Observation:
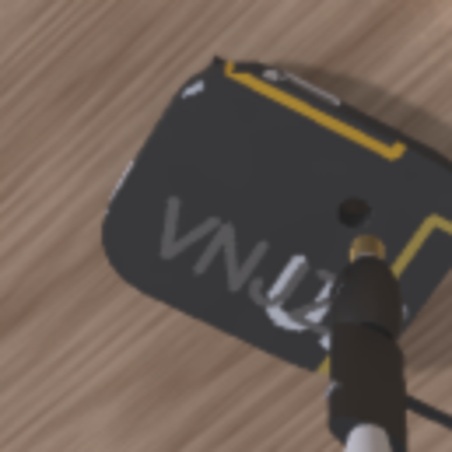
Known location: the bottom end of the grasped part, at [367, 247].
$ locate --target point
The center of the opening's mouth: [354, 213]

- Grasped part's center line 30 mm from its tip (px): [368, 432]
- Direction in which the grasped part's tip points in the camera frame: [-0.01, -0.39, 0.92]
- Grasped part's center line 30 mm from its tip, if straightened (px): [366, 430]
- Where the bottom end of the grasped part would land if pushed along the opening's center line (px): [367, 189]
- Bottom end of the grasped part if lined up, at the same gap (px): [353, 272]
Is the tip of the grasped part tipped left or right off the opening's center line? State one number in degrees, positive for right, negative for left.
0
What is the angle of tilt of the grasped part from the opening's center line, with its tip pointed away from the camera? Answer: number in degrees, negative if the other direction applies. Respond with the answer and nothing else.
-1
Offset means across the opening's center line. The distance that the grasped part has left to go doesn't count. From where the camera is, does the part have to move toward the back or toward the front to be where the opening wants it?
back
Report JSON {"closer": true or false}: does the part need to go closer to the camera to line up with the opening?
{"closer": false}
